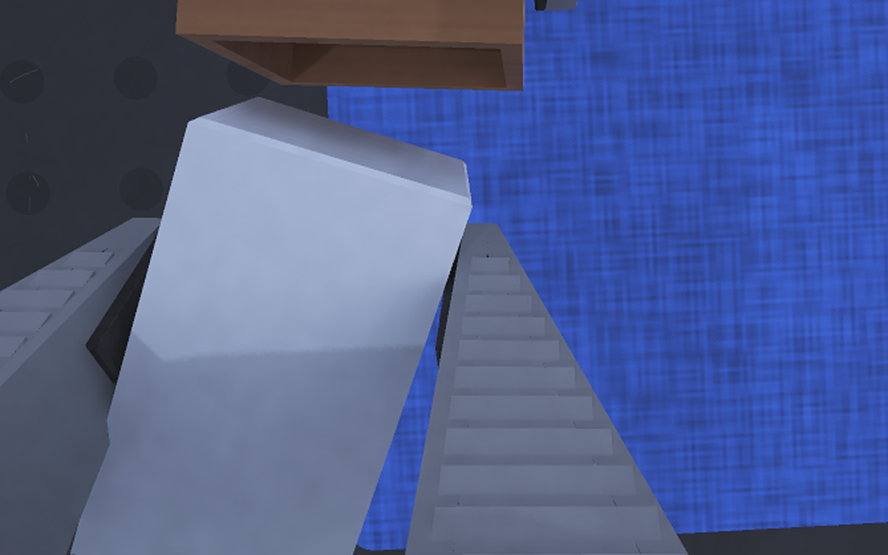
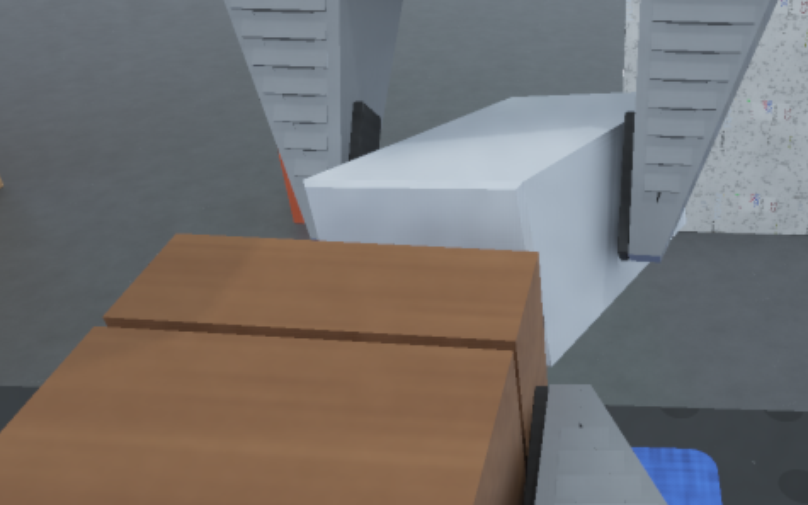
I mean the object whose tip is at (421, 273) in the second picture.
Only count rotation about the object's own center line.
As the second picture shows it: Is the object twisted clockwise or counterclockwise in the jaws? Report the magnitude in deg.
Counterclockwise, 7.7°
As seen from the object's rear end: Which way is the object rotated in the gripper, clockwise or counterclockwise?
Clockwise
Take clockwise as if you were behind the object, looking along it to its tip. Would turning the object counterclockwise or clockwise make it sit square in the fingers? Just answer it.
Counterclockwise
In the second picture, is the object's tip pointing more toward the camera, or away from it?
Toward
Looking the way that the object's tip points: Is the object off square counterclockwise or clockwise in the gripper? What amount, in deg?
Clockwise, 7.7°
